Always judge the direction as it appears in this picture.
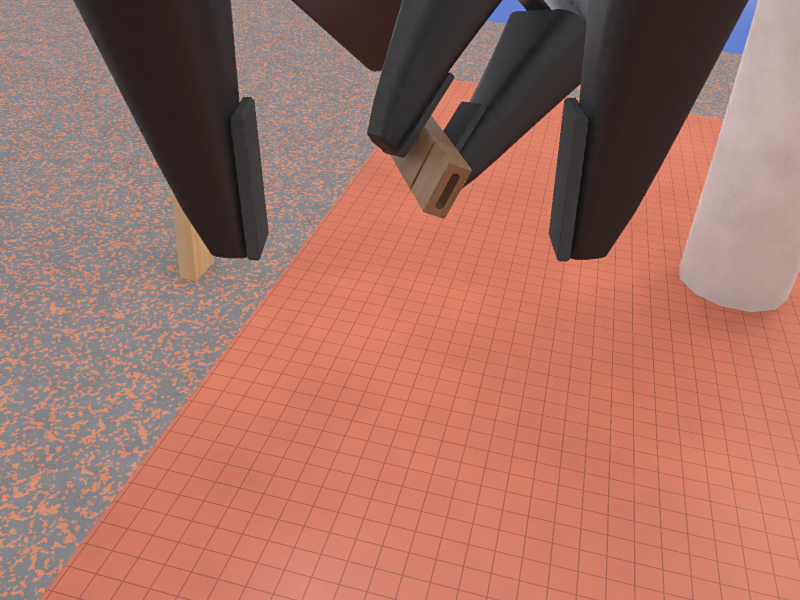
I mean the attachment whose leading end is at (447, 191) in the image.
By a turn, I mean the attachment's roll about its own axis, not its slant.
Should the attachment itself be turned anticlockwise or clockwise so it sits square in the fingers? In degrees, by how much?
clockwise, 18.6 deg
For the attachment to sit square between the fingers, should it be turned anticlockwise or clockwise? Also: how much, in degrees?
clockwise, 18.6 deg
